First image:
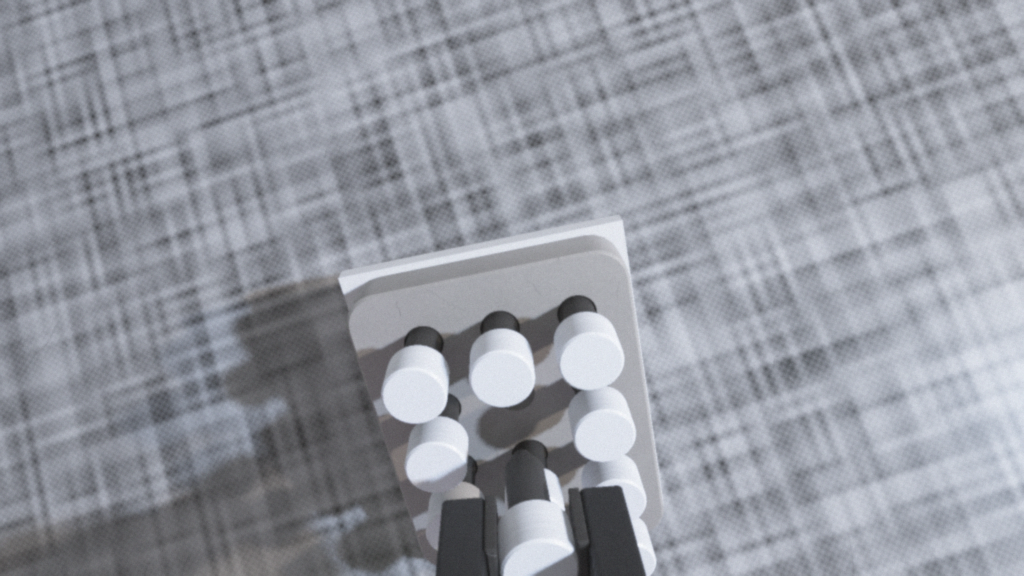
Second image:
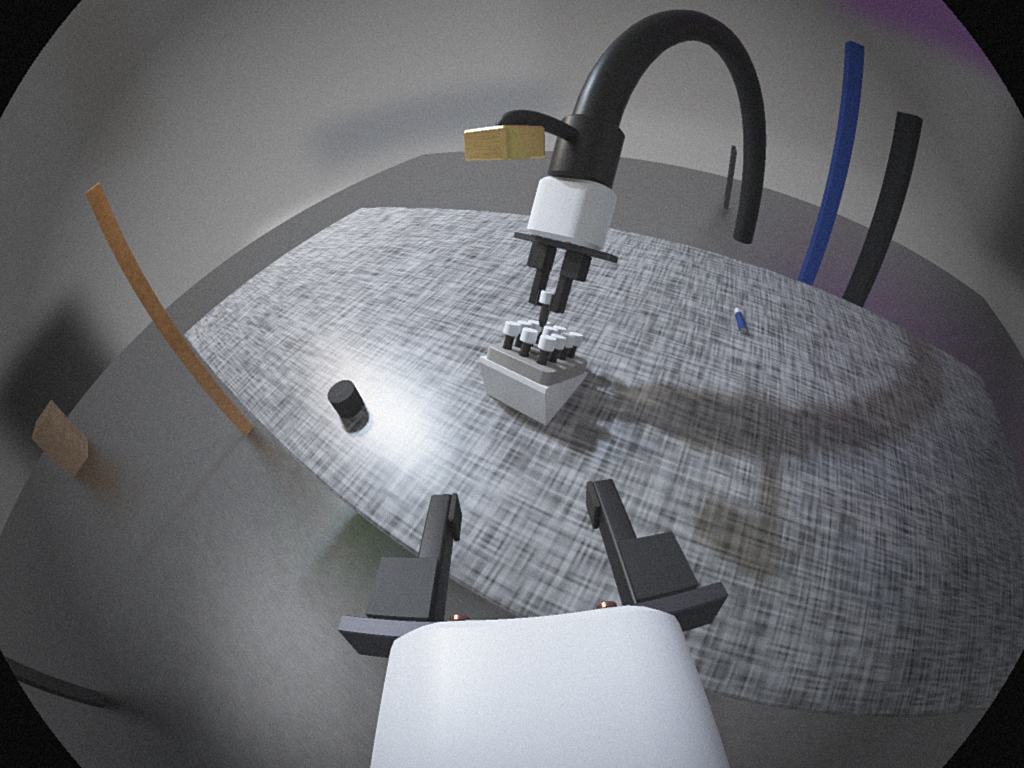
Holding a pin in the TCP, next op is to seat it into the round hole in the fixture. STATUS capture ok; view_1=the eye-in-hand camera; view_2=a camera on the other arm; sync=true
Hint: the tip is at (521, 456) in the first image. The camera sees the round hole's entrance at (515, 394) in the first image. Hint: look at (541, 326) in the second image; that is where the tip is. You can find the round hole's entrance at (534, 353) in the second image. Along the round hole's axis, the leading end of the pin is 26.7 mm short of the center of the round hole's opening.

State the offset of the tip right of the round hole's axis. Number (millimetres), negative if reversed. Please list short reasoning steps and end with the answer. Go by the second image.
Tip at (541, 326), round hole at (534, 353)
Gap along the axis ≈ 26.7 mm
Pushed straight in, it lands at (534, 353)
Its miss has a component of 0.6 px left
Scale that way ≈ 1.06 px/mm
Offset = 0.6 / 1.06 = 0.6 mm
Answer: -0.6
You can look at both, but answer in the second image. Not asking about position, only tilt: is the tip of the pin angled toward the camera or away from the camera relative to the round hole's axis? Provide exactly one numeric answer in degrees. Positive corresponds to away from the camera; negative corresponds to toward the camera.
-2
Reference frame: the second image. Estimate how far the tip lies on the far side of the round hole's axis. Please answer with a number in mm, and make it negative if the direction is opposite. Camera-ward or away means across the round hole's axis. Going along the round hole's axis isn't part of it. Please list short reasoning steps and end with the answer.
The second image: tip at (541, 326), round hole at (534, 353)
The first image: tip at (521, 456), round hole at (515, 394)
Let g be the gap along the axis, d the offset away from the second image's camera, and s the offset to the right in the second image
s ≈ -0.6 mm
In the second image it looks 25.7 mm out along the axis: 0.96 g + 0.26 d = 25.7
In the first image it looks 0.4 mm across the axis (right is positive): 0.59 d - 0.81 s = 0.4
Solving: g = 26.8 mm, d = -0.1 mm
Answer: -0.1
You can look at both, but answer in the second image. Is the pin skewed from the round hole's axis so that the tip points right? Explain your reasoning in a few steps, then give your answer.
Tip at (541, 326)
30 mm back along its center line: (548, 295)
If it were straight, that would be at (549, 295)
The difference has a component of 1.6 px left
At about 1.1 px/mm, that's 1.6 / 1.1 = 1.5 mm
Its rear end leans asin(1.5 / 30) = 3° that way, so its tip points right
Answer: Yes
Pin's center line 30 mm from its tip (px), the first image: (538, 558)
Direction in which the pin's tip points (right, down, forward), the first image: [-0.09, -0.38, 0.92]
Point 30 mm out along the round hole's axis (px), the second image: (543, 323)
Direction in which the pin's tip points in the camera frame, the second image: [-0.20, 0.92, 0.33]
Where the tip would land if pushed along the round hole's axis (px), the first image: (516, 392)
